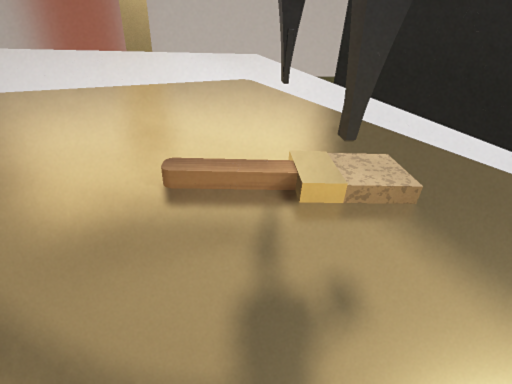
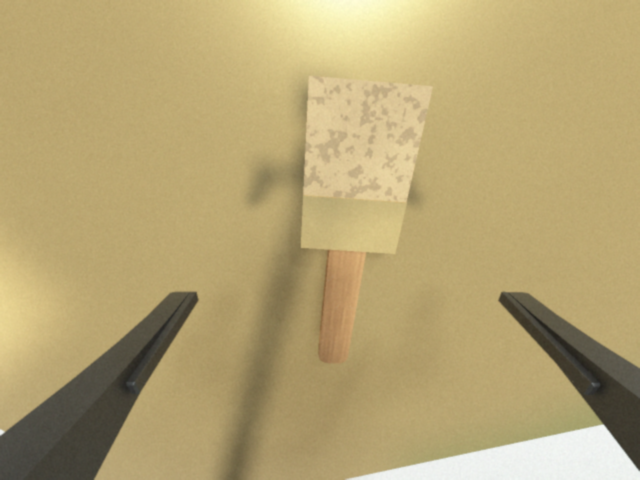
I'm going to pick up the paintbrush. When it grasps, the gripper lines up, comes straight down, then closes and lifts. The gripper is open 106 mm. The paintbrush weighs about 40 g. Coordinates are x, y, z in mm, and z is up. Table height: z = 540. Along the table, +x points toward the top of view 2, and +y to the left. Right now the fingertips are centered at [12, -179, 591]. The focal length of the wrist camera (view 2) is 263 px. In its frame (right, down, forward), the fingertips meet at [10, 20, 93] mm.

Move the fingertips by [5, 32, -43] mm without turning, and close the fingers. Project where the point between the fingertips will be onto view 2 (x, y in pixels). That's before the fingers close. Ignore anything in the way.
[274, 231]

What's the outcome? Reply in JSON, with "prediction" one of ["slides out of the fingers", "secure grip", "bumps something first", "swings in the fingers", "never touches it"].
{"prediction": "bumps something first"}

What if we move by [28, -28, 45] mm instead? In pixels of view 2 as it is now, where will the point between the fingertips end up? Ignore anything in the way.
[569, 337]

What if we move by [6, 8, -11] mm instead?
[326, 263]

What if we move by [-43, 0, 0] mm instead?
[343, 376]
